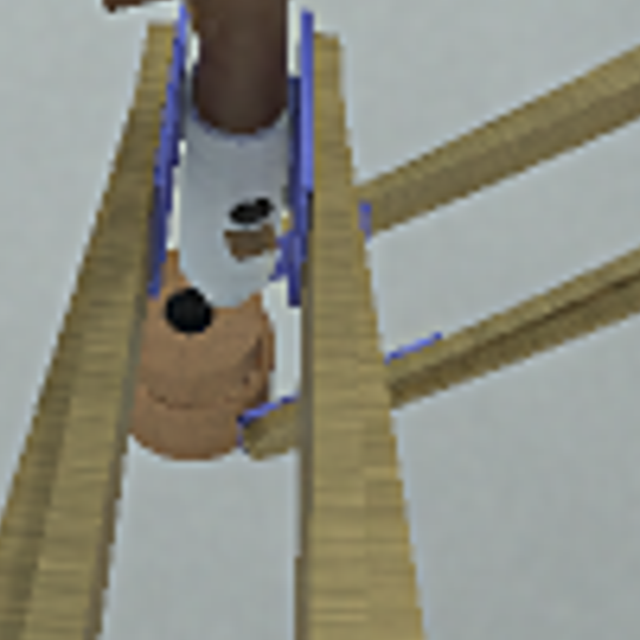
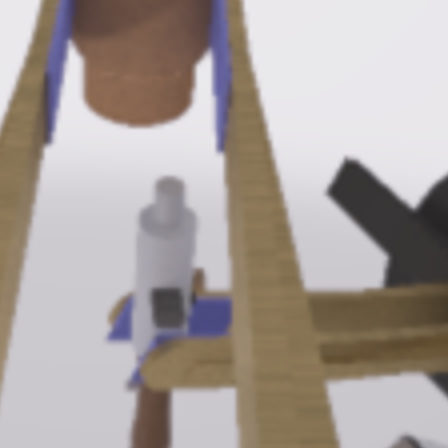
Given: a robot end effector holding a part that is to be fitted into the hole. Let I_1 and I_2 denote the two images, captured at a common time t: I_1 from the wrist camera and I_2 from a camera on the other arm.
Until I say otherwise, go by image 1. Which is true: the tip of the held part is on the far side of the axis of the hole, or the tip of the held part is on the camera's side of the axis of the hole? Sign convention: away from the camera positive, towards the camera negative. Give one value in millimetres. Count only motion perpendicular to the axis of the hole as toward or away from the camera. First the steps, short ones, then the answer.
Image 1: tip at [225, 287], hole at [189, 311]
Image 2: tip at [170, 185], hole at [138, 94]
Let g be the gap along the axis, d the offset away from image 1's camera, and s the offset to the right in image 1
s ≈ 3.6 mm
In image 1 it looks 2.2 mm out along the axis: 0.42 g + 0.91 d - 0.02 s = 2.2
In image 2 it looks 13.4 mm out along the axis: 0.82 g + 0.21 d + 0.53 s = 13.4
Solving: g = 15.2 mm, d = -4.5 mm
=> -4.5
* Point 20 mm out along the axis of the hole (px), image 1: [187, 225]
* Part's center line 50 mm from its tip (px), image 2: [154, 395]
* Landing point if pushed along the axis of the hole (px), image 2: [176, 103]
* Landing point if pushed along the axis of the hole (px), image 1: [224, 348]
